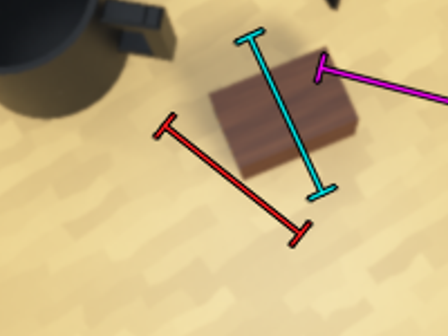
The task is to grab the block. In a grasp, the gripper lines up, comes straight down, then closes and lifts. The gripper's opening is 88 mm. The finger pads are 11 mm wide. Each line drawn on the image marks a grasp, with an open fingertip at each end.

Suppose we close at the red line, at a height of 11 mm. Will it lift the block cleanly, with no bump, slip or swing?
No
